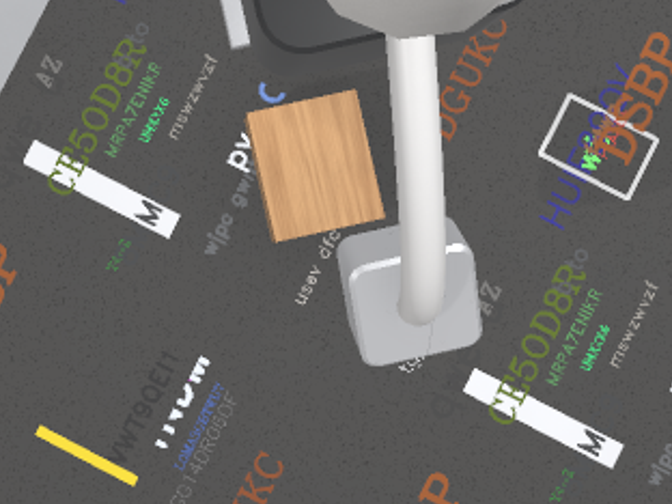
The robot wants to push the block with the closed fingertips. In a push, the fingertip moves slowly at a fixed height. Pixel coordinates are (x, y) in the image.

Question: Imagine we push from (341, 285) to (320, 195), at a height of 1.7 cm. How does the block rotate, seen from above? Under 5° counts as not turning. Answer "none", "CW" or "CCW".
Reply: none
